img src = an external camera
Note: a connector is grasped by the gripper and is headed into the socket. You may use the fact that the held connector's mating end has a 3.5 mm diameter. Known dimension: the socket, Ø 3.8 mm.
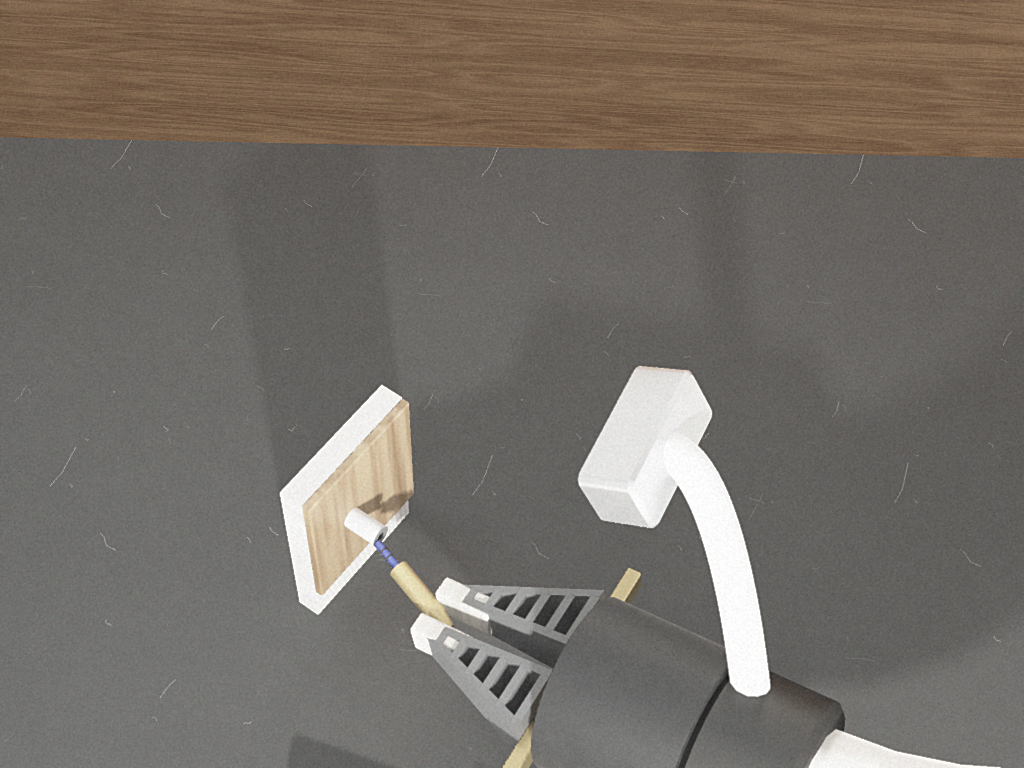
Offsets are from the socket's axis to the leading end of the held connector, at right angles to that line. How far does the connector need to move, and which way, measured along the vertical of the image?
2.8 mm toward the top
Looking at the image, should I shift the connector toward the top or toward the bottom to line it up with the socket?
Shift it toward the top of the image.
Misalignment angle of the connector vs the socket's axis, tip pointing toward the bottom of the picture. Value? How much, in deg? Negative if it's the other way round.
-16
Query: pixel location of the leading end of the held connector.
(376, 542)
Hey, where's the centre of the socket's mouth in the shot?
(380, 536)
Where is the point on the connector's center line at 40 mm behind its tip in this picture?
(438, 617)
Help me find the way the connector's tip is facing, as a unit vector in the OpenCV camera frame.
[-0.63, -0.70, 0.32]
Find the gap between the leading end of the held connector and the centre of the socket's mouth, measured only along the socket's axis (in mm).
0.5 mm
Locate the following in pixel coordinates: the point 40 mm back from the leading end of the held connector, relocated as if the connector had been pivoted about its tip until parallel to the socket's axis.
(456, 595)
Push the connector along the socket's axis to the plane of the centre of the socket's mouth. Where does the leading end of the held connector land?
(375, 541)
